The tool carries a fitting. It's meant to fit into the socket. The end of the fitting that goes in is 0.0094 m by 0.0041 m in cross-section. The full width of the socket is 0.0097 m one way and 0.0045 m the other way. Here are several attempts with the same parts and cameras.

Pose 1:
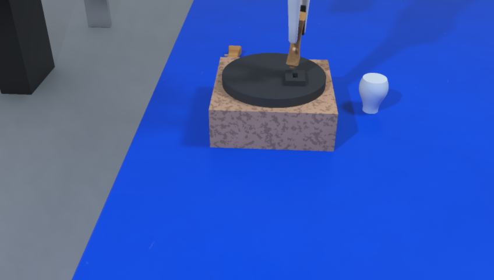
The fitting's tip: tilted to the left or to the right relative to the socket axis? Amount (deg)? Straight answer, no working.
left, 4 degrees
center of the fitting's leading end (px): (292, 65)

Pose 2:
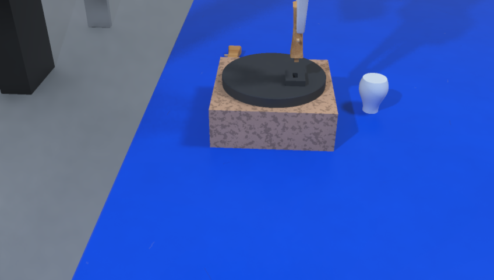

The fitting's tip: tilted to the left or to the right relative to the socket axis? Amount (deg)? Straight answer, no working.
0 degrees
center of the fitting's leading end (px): (296, 60)

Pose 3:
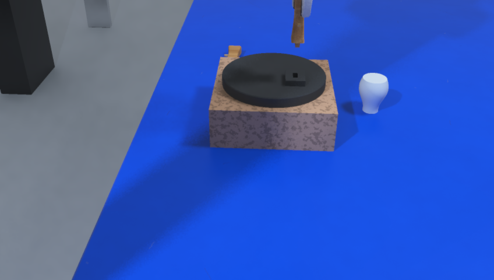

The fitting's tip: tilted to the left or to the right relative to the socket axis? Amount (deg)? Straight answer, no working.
0 degrees
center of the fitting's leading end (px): (297, 45)
